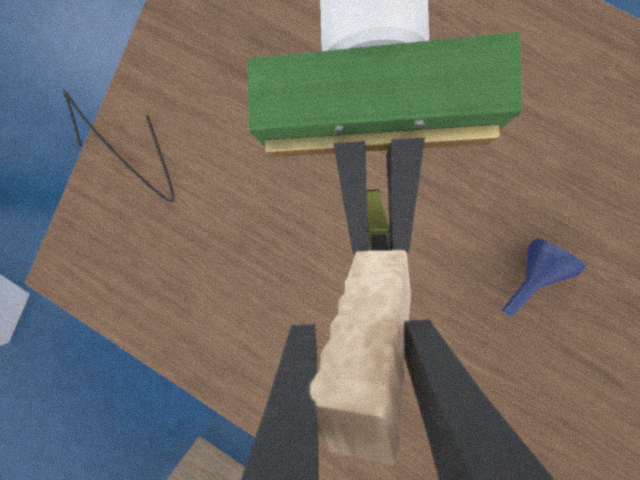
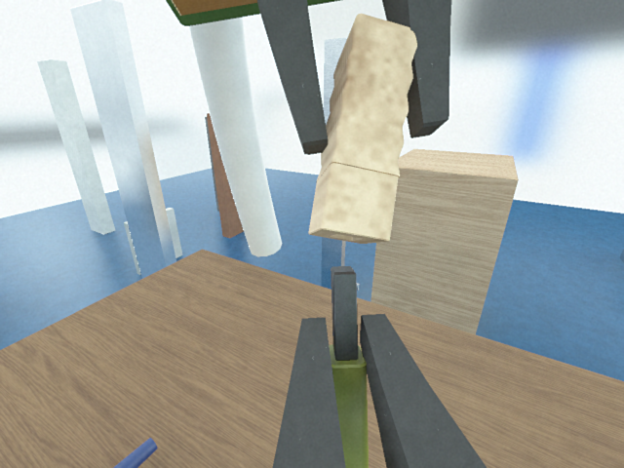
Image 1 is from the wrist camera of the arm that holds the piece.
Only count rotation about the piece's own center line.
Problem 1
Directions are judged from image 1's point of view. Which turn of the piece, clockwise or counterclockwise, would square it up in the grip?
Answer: Clockwise
